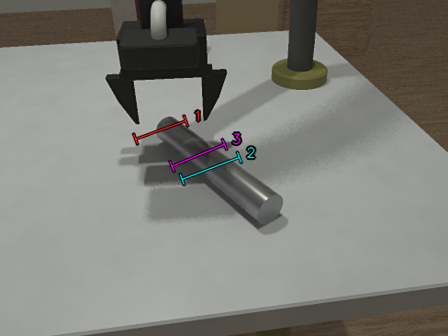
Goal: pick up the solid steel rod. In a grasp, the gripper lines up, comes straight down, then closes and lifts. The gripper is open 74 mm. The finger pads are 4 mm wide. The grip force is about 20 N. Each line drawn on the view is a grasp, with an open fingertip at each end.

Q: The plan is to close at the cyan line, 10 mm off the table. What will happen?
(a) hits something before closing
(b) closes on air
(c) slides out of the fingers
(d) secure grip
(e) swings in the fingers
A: d
